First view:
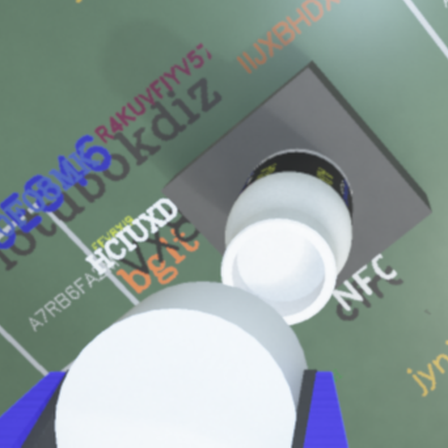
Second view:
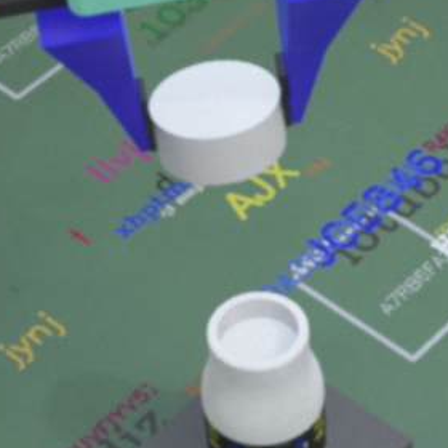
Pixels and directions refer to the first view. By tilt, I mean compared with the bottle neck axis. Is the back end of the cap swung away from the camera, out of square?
No
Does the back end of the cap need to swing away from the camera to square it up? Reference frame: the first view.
Yes
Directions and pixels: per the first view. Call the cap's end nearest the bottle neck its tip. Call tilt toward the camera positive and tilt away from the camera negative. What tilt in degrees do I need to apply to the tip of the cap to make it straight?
+8°
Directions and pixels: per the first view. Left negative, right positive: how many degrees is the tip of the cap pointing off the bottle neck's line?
6°
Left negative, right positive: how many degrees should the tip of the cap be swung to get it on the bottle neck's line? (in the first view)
-6°
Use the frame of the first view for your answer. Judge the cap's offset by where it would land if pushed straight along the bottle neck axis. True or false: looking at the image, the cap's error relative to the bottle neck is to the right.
False
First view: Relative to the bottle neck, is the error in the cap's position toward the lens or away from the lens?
Toward the lens
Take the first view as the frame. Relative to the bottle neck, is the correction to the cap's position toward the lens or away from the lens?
Away from the lens
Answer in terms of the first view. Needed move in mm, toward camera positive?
-7.9 mm
